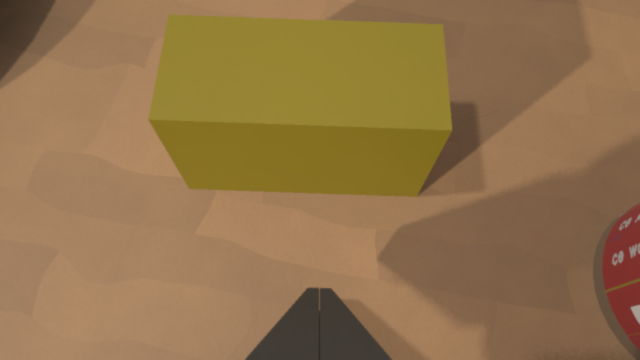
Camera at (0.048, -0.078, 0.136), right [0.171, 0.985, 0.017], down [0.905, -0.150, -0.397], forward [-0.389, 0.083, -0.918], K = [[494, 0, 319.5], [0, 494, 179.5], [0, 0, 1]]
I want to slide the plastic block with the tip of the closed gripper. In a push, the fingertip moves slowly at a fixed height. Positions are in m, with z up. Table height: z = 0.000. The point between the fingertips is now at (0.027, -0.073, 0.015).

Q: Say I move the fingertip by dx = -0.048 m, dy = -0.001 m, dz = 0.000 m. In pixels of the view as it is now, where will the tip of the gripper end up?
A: (285, 125)

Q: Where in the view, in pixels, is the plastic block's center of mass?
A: (304, 114)

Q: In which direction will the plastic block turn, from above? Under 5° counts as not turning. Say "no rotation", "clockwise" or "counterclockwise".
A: clockwise
